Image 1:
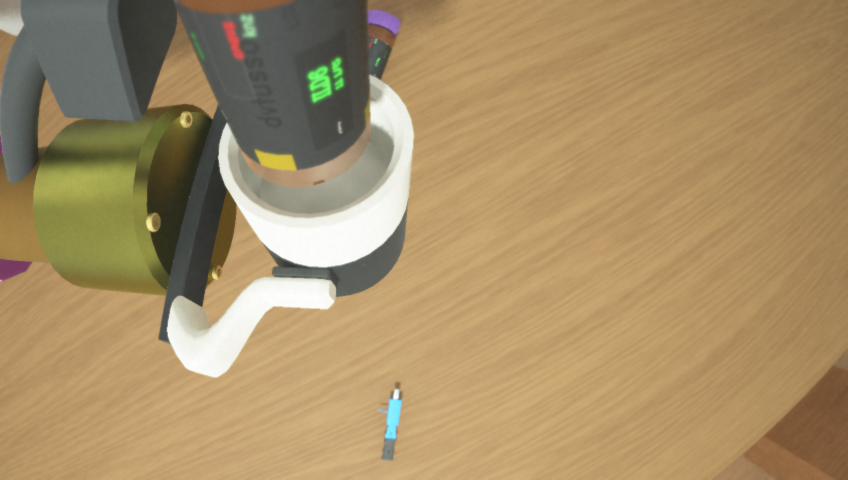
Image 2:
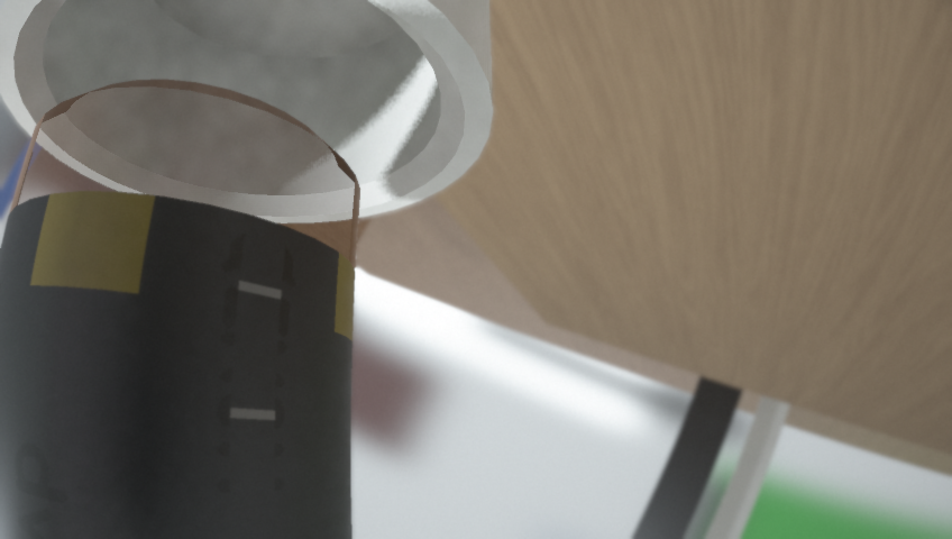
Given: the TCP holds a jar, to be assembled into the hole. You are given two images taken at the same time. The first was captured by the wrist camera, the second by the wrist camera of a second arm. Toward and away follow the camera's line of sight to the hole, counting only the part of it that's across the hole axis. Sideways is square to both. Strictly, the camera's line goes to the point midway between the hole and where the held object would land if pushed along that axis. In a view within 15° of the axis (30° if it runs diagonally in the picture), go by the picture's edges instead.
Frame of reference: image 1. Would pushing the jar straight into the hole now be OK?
Yes. It's lined up and straight, so guide it straight in.
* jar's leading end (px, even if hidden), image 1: (306, 134)
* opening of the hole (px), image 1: (313, 136)
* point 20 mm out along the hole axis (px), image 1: (300, 78)
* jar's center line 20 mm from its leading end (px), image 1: (291, 73)
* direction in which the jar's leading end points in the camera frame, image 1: [-0.07, 0.38, 0.92]
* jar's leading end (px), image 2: (196, 165)
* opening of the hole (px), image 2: (229, 130)
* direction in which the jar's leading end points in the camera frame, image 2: [-0.01, -0.96, 0.27]
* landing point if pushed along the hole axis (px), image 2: (205, 126)
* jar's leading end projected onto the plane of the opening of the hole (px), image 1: (308, 144)
